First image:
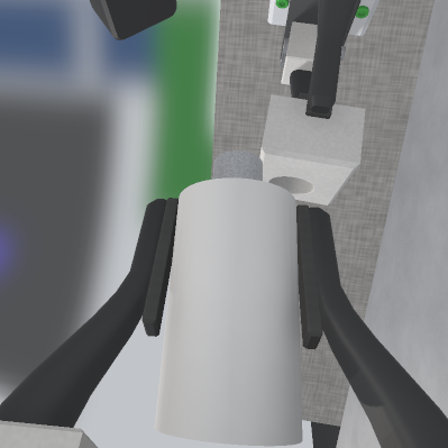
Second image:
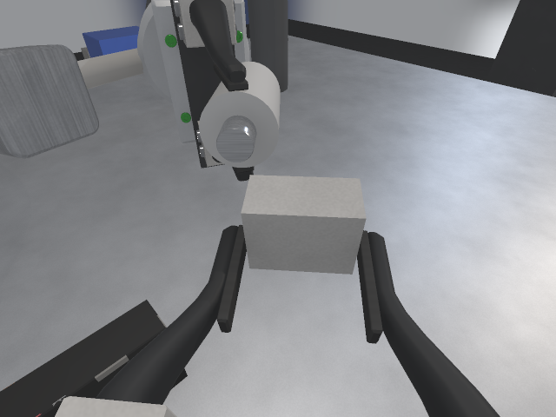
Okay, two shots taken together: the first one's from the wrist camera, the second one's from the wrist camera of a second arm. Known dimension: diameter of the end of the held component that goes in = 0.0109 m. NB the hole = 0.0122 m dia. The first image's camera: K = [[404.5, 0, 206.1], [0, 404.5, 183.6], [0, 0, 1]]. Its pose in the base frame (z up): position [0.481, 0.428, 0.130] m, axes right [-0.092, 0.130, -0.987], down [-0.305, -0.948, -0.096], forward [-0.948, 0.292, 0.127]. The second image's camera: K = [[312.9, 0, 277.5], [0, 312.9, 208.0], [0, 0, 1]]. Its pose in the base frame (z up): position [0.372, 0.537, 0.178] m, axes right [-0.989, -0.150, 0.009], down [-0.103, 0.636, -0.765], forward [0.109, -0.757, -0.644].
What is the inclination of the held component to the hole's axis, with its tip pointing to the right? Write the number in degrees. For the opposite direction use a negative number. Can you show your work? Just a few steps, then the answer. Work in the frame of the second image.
Tip at x=234, y=146
50 mm back along its center line: x=250, y=94
If it were straight, that would be at x=258, y=75
The difference has a component of 6.1 px to the left
At about 2.48 px/mm, that's 6.1 / 2.48 = 2.5 mm
Its back end leans asin(2.5 / 50) = 3° that way, so its tip points to the right
So: 3
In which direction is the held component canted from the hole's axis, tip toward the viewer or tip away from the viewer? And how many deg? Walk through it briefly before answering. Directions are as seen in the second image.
Tip at x=234, y=146
50 mm back along its center line: x=250, y=94
If it were straight, that would be at x=258, y=75
The difference has a component of 19.1 px away from the viewer
At about 2.42 px/mm, that's 19.1 / 2.42 = 7.9 mm
Its back end leans asin(7.9 / 50) = 9° that way, so its tip points toward the viewer
So: 9 degrees toward
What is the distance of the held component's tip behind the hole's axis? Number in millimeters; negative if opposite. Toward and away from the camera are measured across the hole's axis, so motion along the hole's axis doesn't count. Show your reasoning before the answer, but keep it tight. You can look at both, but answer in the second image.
The second image: tip at x=234, y=146, hole at x=315, y=200
The first image: tip at x=238, y=162, hole at x=291, y=185
Let g be the gap along the axis, d the offset away from the second image's camera, and s the offset to the right in the second image
s ≈ -25.3 mm
In the second image it looks 15.5 mm out along the axis: 0.68 g - 0.72 d - 0.15 s = 15.5
In the first image it looks -12.2 mm across the axis (right is positive): 1.0 d + 0.06 s = -12.2
Solving: g = 5.9 mm, d = -10.7 mm
So: -10.7
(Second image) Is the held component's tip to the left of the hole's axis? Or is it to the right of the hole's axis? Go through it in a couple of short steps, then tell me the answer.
Tip at x=234, y=146, hole at x=315, y=200
Gap along the axis ≈ 6.1 mm
Pushed straight in, it lands at x=230, y=159
Its miss has a component of 89.6 px to the left
Scale that way ≈ 3.54 px/mm
Offset = 89.6 / 3.54 = 25.3 mm
So: left
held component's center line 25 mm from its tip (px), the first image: x=233, y=274
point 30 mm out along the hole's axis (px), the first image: x=274, y=294
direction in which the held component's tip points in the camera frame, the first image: [0.07, -0.90, 0.42]
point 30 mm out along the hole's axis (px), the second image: x=315, y=144
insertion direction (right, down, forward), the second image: [-0.09, 0.70, -0.71]
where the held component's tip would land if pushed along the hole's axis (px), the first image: x=243, y=137
